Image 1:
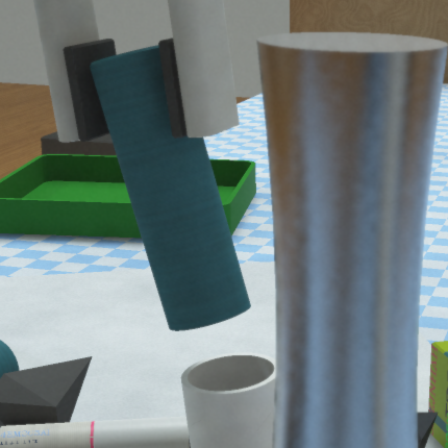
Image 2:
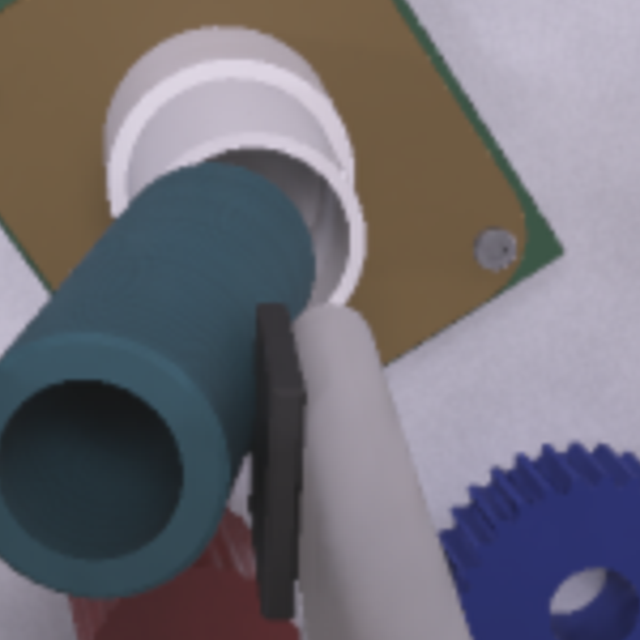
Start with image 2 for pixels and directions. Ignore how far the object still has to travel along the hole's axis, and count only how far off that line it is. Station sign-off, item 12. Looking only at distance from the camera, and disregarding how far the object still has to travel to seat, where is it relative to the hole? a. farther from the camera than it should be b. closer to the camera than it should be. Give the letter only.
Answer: b
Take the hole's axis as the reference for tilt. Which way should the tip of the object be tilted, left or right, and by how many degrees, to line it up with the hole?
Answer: Left, 11 degrees
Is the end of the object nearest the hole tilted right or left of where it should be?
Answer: right
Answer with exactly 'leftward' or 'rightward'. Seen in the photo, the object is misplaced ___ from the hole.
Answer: leftward
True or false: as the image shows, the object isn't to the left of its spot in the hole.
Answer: False
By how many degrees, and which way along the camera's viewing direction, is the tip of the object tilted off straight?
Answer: 7° away from the camera
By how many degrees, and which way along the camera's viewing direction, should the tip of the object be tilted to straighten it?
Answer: 7° toward the camera
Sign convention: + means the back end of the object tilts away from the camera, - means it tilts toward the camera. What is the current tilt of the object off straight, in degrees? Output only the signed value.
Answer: -7
